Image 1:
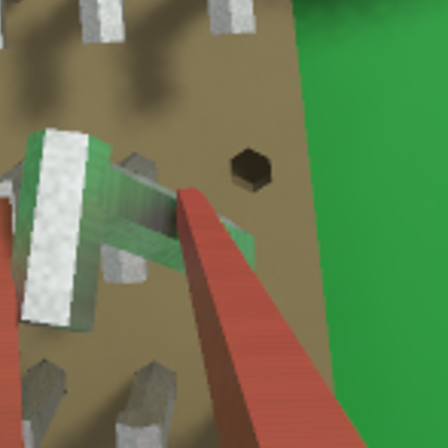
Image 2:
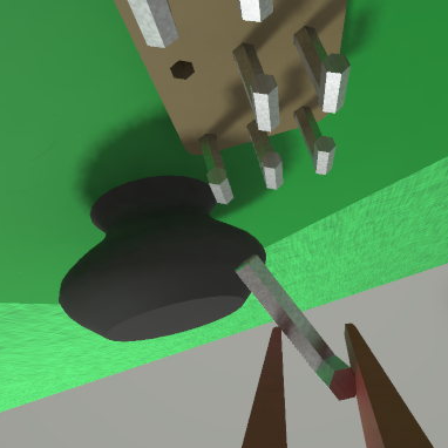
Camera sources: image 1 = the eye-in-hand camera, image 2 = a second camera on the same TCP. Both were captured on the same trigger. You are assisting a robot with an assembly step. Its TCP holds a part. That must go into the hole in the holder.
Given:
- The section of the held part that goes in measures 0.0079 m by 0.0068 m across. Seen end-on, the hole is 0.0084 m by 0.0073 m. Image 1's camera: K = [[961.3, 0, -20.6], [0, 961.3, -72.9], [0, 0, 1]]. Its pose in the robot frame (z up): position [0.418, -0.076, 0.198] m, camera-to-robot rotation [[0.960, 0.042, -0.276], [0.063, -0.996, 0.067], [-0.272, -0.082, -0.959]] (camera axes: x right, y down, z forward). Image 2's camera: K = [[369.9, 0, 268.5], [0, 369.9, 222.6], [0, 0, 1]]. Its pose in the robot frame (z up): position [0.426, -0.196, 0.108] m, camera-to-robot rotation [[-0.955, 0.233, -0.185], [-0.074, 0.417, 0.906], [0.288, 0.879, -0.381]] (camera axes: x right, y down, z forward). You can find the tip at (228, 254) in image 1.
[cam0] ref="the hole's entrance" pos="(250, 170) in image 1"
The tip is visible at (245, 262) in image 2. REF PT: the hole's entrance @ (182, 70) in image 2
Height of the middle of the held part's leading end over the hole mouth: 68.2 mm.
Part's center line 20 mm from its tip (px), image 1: (144, 217)
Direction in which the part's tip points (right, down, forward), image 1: [0.60, 0.42, 0.68]
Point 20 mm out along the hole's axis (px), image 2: (195, 117)
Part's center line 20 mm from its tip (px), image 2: (292, 322)
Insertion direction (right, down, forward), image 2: [-0.29, -0.88, 0.38]
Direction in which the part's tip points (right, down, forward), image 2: [-0.61, -0.79, -0.05]
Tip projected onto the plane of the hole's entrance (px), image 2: (190, 71)
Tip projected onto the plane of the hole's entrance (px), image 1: (237, 164)
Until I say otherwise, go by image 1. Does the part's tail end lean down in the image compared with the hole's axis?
No
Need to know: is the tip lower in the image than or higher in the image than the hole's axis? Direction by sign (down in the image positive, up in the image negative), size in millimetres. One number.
-1.0
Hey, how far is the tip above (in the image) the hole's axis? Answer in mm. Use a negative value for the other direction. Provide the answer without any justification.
+1.0
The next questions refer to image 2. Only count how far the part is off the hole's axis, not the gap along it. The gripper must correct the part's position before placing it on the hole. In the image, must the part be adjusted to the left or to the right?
To the left
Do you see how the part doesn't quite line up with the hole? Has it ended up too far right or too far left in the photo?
It's ended up too far right.
